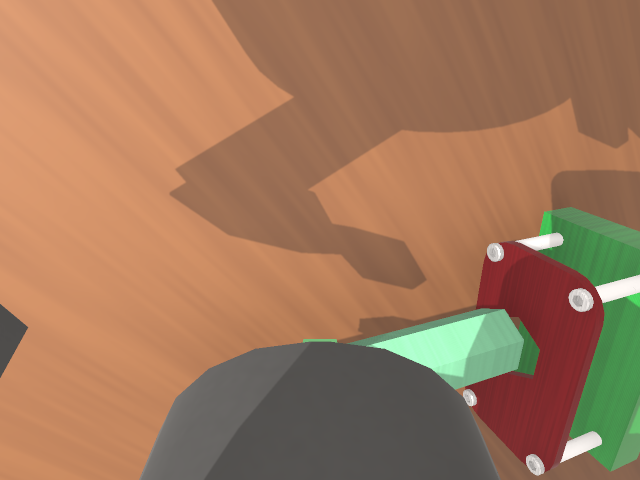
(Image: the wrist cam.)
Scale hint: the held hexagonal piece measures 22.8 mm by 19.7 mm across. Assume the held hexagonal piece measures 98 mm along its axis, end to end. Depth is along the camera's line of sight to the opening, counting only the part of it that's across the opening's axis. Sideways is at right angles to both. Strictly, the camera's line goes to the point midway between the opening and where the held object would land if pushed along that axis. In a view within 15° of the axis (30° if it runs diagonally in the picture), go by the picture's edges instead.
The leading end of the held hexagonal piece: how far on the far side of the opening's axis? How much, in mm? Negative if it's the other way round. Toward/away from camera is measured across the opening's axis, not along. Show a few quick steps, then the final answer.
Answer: Tip at (501, 336), opening at (512, 346)
Gap along the axis ≈ 7.0 mm
Pushed straight in, it lands at (517, 332)
Its miss has a component of 10.2 px closer to the camera
Scale that way ≈ 1.94 px/mm
Offset = 10.2 / 1.94 = 5.3 mm
=> -5.3

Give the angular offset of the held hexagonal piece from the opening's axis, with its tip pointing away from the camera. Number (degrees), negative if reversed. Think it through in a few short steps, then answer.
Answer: Tip at (501, 336)
30 mm back along its center line: (427, 358)
If it were straight, that would be at (427, 358)
The difference has a component of 0.0 px closer to the camera
At about 1.57 px/mm, that's 0.0 / 1.57 = 0.0 mm
Its back end leans asin(0.0 / 30) = 0° that way
=> 0

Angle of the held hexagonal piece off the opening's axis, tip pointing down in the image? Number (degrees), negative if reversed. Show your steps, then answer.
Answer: Tip at (501, 336)
30 mm back along its center line: (427, 358)
If it were straight, that would be at (427, 358)
The difference has a component of 0.1 px up in the image
At about 3.32 px/mm, that's 0.1 / 3.32 = 0.0 mm
Its back end leans asin(0.0 / 30) = 0° that way
=> 0

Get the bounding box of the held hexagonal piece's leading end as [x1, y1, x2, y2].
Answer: [482, 311, 523, 363]

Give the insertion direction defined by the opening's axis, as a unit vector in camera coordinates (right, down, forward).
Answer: [0.93, -0.16, 0.34]
